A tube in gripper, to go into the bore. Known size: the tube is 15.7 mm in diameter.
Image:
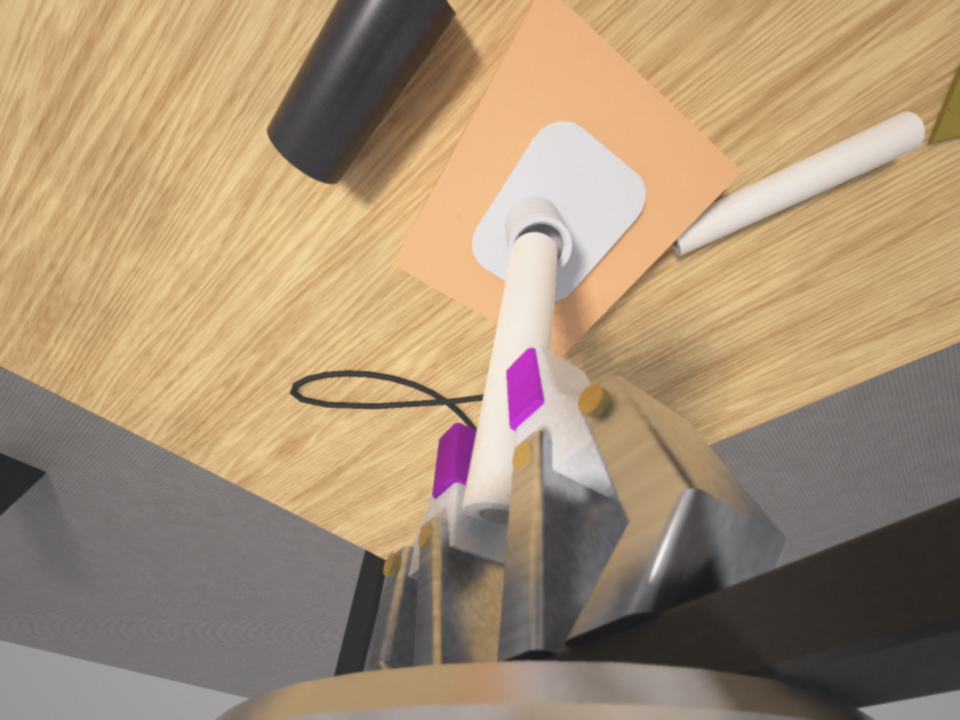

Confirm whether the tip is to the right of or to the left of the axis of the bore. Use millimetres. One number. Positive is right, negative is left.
-2.1

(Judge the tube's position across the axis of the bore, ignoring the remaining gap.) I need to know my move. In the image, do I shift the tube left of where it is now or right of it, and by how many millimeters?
Right of it, 2.1 mm

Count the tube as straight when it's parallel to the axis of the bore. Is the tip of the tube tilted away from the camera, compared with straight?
No

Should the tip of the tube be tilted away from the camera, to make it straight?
Yes
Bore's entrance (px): x=539, y=249
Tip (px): x=534, y=252
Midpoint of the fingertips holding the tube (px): x=507, y=412
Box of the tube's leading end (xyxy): [511, 232, 557, 271]
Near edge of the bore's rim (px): x=533, y=226
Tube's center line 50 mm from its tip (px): x=520, y=362
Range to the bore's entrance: 14.3 cm
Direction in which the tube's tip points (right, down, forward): [0.16, -0.76, 0.63]
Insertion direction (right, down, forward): [0.01, -0.61, 0.80]
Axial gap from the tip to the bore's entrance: 2.2 mm
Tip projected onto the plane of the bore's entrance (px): x=533, y=250
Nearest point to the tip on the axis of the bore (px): x=540, y=251
